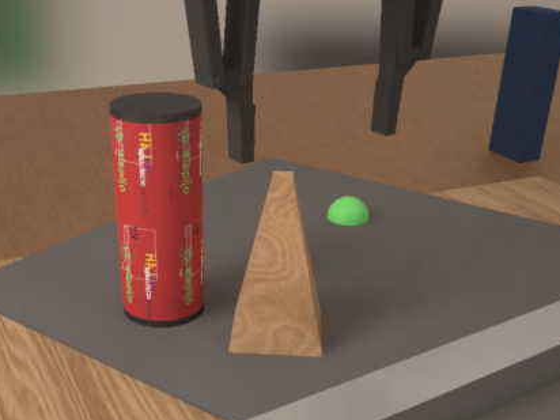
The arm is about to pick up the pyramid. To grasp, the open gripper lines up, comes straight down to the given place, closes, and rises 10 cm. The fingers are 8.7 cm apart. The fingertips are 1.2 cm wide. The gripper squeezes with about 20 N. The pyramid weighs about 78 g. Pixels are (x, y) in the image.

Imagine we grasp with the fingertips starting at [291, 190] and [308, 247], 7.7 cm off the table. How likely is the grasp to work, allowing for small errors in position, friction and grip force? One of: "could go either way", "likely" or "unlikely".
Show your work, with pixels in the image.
Way in: clear.
The fingers overlap it by 2.6 cm from their tips.
Width at the pads: 2.2 cm
Once gripped, the pads press on it about 15° from head-on.
Weight: about 78 g
Center of mass: [278, 286], 0.8 cm horizontally from the middle of where it's gripped
The pads can hold that.
Answer: likely
